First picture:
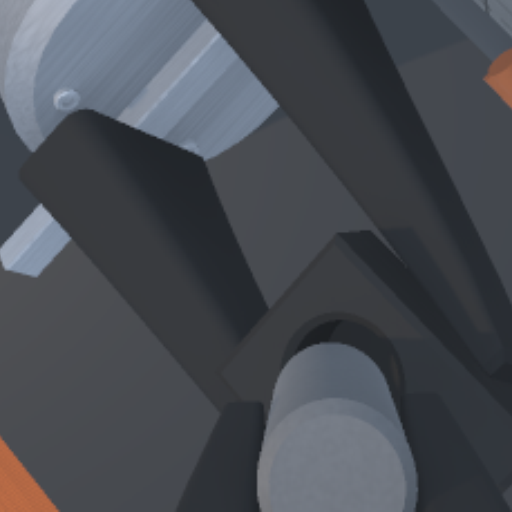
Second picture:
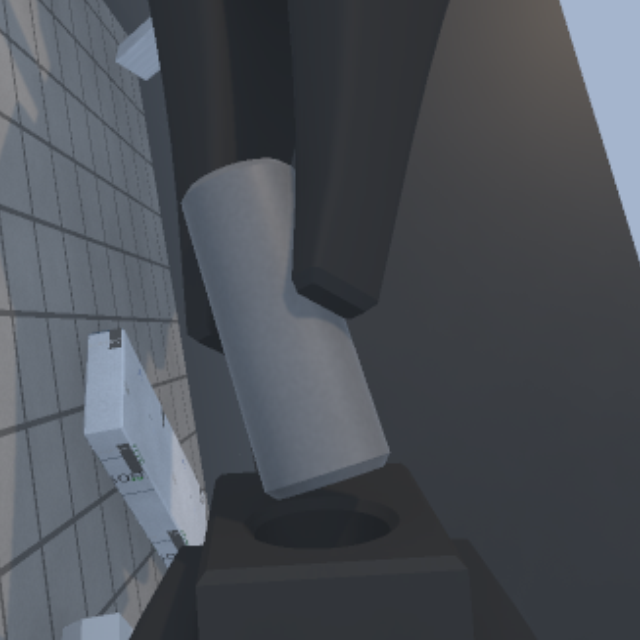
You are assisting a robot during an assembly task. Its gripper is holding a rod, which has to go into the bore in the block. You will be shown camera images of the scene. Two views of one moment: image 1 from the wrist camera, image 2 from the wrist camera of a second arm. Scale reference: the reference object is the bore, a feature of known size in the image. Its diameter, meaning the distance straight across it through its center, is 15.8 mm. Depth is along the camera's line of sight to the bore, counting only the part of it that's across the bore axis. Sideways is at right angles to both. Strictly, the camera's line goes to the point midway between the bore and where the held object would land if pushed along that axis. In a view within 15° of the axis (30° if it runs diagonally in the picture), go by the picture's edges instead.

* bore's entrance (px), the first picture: [341, 381]
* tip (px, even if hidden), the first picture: [331, 402]
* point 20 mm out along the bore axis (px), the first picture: [286, 408]
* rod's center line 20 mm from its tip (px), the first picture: [333, 438]
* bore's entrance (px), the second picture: [321, 520]
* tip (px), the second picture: [331, 482]
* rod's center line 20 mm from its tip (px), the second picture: [279, 320]
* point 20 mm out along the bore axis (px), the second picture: [308, 346]
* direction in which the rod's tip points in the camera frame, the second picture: [0.29, 0.90, -0.32]
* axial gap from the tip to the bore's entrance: 3.8 mm
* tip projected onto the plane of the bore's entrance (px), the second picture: [333, 516]
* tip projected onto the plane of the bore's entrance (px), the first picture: [341, 397]
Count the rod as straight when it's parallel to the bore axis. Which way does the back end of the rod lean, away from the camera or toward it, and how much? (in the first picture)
Toward the camera, 18 degrees.
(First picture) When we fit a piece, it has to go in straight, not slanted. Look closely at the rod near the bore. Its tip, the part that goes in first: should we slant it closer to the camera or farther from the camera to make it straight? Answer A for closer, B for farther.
A
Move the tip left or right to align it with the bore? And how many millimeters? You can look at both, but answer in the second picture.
left, 1.5 mm
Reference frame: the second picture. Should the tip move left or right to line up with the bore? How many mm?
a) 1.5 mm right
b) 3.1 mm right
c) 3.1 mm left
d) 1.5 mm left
d
